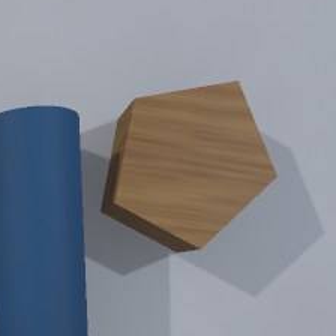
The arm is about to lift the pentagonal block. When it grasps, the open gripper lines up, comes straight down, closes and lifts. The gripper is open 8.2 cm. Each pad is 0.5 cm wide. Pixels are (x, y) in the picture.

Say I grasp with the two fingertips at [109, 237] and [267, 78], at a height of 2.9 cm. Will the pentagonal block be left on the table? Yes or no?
Yes
